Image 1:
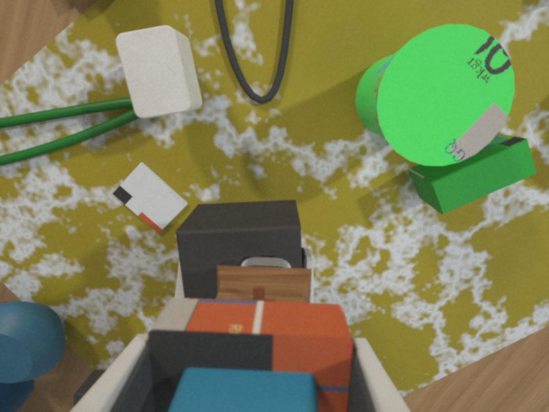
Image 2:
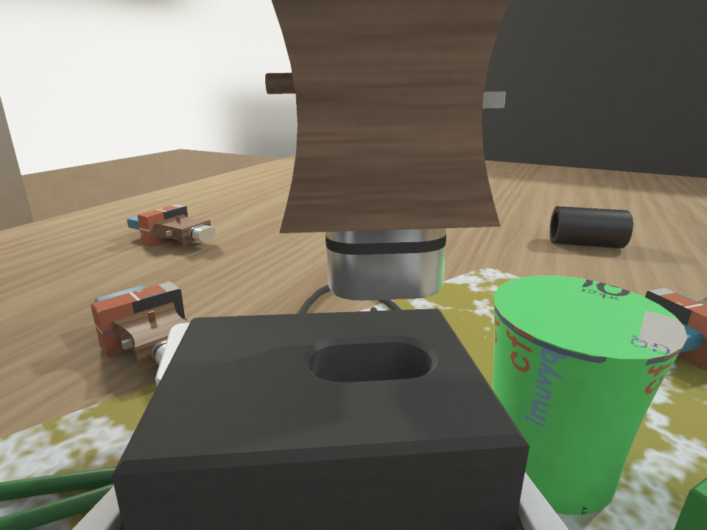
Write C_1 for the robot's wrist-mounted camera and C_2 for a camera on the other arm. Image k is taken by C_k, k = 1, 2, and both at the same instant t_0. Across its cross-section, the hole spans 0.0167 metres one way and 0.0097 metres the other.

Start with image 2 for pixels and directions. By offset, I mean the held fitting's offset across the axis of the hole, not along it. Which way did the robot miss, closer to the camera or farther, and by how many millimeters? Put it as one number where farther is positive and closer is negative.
+4.4 mm
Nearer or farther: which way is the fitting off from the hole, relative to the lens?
Farther
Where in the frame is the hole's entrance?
[370, 356]
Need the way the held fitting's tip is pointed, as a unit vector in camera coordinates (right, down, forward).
[0.02, 0.94, 0.34]
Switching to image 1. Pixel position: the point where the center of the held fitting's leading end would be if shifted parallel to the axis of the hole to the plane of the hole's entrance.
[266, 258]
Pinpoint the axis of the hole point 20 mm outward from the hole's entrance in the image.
[256, 302]
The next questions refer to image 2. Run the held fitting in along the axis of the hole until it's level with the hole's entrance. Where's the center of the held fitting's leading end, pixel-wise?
[383, 340]
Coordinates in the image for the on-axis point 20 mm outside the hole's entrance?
[374, 210]
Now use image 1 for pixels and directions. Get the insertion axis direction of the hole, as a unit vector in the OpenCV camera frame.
[0.01, -0.27, 0.96]
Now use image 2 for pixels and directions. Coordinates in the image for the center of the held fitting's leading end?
[385, 287]
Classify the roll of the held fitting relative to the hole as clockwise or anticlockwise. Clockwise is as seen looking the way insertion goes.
clockwise
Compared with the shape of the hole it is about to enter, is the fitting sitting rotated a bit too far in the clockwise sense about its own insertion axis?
Yes
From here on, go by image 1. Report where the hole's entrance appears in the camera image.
[260, 270]
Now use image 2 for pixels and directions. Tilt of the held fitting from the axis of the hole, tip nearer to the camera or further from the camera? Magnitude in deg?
0 deg
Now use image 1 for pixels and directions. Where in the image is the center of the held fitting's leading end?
[266, 270]
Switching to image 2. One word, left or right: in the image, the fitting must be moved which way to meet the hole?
left
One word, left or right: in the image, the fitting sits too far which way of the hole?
right
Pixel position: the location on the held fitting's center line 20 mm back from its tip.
[385, 135]
